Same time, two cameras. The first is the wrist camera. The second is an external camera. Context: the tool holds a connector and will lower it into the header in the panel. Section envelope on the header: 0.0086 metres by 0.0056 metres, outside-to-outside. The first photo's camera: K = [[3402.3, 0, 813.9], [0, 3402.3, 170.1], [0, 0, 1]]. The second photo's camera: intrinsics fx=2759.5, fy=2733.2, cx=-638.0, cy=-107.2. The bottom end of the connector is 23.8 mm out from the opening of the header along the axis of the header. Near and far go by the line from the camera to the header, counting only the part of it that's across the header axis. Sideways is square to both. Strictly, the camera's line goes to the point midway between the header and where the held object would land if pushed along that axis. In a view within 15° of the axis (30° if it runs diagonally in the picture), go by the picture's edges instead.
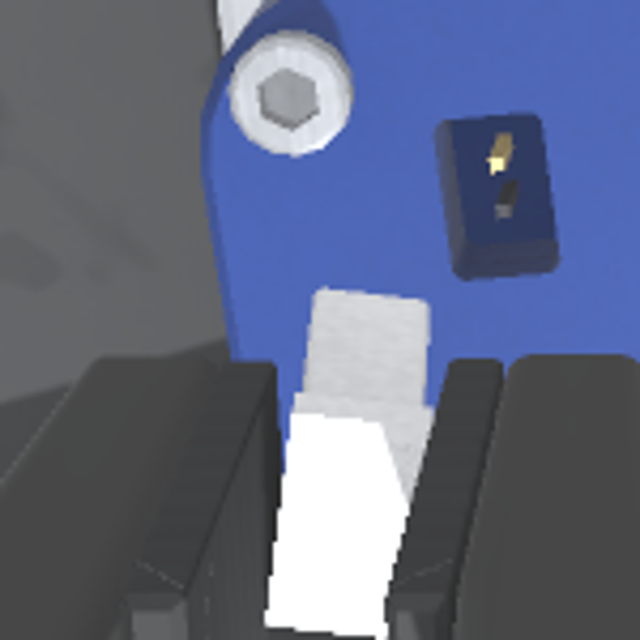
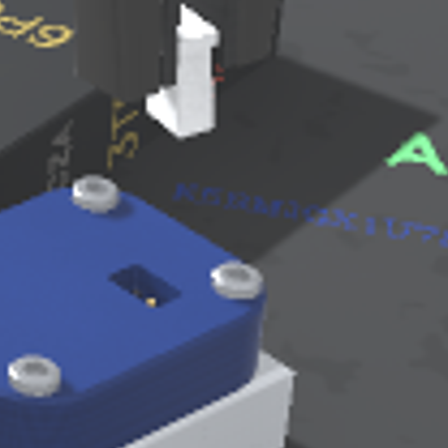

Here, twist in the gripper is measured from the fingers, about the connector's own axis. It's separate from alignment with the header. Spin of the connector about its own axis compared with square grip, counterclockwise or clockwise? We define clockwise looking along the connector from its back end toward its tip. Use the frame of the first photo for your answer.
Clockwise
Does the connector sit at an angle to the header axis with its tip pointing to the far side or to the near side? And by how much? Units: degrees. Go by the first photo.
2° to the near side
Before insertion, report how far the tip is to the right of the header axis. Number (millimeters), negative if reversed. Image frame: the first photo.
-3
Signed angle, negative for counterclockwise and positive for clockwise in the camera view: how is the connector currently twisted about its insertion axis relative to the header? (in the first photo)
15°
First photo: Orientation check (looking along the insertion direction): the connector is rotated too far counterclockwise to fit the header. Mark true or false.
False
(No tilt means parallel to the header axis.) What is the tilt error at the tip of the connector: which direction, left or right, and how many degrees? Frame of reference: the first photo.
Left, 7°
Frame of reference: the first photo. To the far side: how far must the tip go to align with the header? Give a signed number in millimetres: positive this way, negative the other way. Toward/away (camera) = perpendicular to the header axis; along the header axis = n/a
-2
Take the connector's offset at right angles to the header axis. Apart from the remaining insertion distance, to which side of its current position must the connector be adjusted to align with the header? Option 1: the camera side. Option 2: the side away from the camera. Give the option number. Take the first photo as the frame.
1
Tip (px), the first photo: (362, 374)
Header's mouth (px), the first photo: (496, 197)
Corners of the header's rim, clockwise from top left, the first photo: (430, 121), (540, 110), (562, 272), (453, 282)
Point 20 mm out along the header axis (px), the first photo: (449, 331)
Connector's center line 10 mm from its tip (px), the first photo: (352, 477)
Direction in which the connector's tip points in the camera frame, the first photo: [-0.08, -0.37, 0.93]
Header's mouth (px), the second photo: (145, 285)
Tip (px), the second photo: (180, 120)
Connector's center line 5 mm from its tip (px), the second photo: (178, 86)
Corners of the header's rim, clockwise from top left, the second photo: (105, 277), (136, 263), (185, 294), (154, 309)
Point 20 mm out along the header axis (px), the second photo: (159, 155)
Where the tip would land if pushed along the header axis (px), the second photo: (162, 275)
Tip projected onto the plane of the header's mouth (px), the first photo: (429, 209)
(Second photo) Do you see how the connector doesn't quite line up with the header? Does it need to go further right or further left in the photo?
It needs to go further left.
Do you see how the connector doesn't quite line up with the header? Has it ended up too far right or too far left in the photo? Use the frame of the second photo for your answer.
It's ended up too far right.
